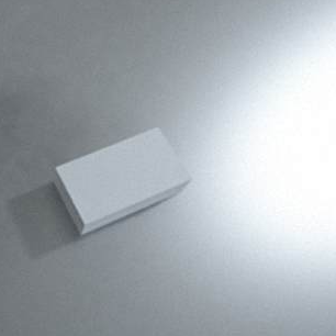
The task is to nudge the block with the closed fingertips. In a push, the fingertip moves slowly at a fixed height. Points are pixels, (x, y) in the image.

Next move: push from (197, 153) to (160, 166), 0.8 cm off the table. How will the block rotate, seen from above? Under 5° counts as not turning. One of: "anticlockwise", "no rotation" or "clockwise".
no rotation
